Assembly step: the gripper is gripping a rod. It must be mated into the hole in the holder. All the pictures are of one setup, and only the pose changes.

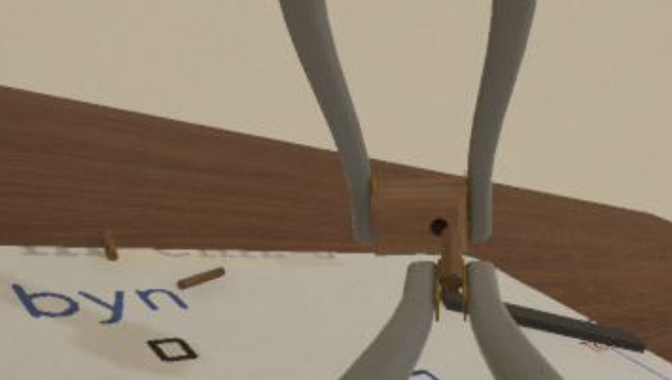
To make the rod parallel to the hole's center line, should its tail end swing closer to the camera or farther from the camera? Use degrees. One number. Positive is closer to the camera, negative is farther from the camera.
0
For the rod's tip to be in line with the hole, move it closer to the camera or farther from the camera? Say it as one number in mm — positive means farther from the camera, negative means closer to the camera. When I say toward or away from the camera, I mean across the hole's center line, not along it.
2.3
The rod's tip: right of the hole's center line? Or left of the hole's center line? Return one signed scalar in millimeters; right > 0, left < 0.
3.2
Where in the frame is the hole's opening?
(439, 227)
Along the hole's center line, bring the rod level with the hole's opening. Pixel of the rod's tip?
(451, 220)

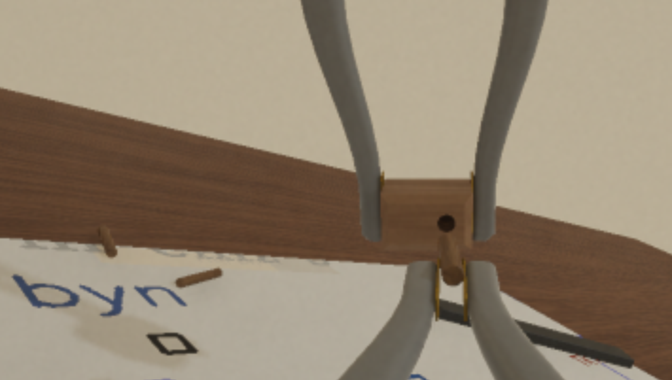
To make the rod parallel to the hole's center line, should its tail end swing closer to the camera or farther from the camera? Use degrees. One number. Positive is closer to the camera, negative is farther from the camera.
-5
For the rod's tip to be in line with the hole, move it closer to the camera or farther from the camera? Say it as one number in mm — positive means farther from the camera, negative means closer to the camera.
0.0
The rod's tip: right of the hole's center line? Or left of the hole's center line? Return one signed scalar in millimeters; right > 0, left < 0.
0.0
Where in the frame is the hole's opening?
(446, 223)
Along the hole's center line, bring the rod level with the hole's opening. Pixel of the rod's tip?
(446, 223)
